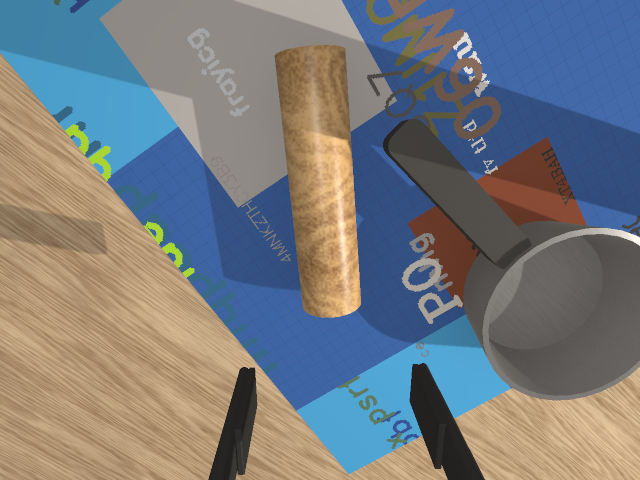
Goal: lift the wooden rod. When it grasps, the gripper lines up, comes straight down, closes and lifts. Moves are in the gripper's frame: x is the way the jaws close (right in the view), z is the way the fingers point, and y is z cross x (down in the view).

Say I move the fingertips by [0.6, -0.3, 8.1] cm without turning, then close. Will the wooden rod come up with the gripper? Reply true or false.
true

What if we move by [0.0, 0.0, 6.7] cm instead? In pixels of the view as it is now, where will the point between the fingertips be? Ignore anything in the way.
[326, 311]

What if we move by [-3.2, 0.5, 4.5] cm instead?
[271, 339]

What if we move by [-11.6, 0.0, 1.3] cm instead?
[79, 371]

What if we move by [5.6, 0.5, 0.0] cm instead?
[461, 390]

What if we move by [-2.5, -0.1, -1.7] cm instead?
[271, 411]

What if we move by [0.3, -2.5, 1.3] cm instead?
[339, 317]

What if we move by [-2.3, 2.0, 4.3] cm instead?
[286, 364]
